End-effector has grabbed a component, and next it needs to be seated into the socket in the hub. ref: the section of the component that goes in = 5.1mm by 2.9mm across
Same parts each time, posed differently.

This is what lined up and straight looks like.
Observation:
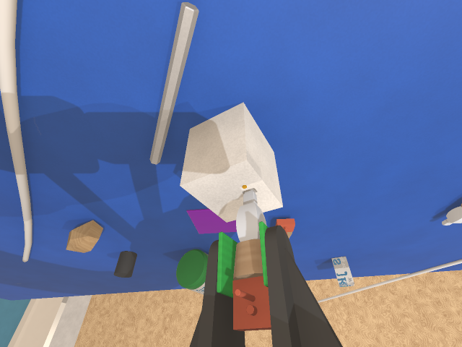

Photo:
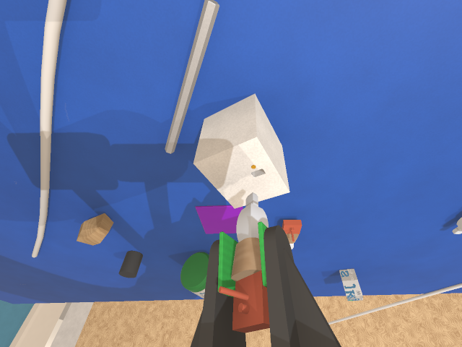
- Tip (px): (251, 195)

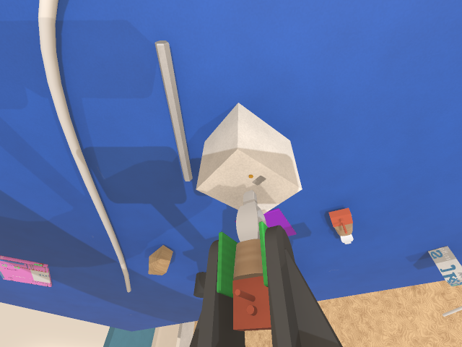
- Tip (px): (249, 192)

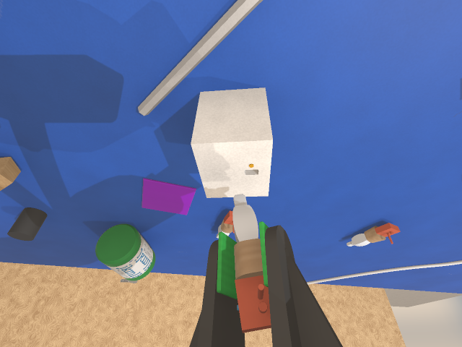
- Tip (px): (238, 195)
